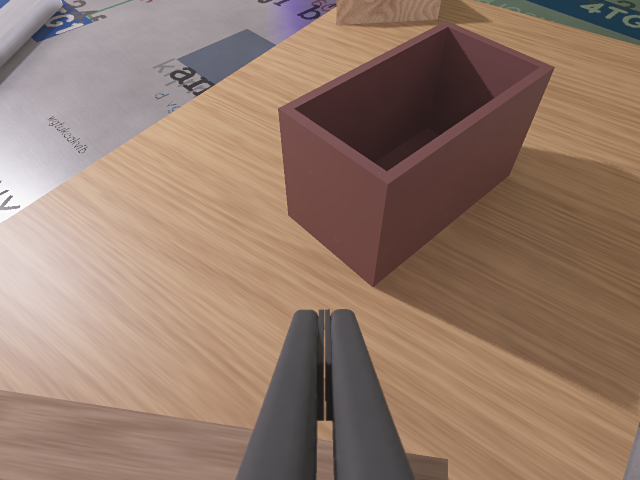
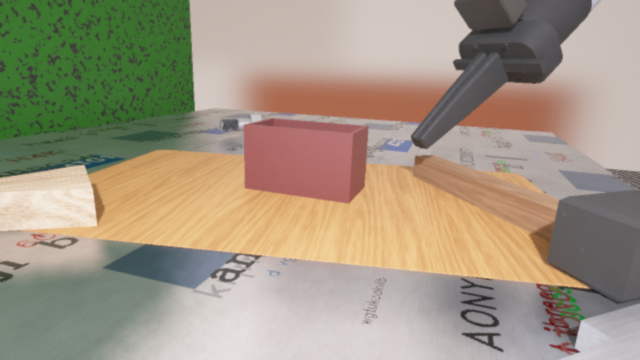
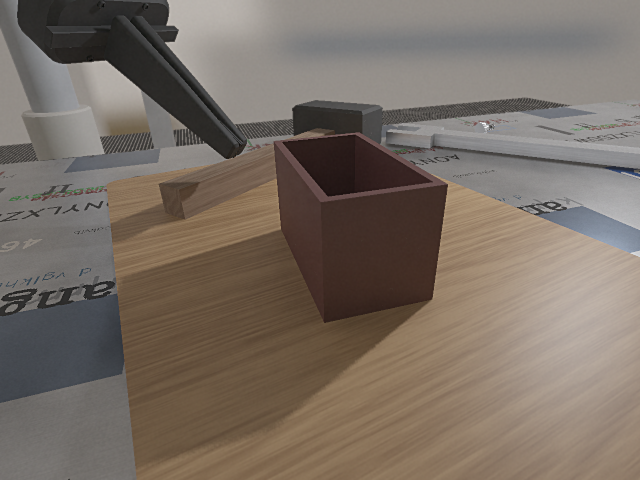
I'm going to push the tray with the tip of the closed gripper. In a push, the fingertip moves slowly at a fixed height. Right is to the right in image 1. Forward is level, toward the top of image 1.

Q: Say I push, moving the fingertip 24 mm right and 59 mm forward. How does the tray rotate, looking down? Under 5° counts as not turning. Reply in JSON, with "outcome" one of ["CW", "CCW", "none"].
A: {"outcome": "none"}

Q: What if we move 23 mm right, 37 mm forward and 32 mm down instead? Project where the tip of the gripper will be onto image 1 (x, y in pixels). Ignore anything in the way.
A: (386, 282)

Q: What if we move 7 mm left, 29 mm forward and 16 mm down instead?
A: (302, 277)

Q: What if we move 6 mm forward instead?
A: (324, 313)
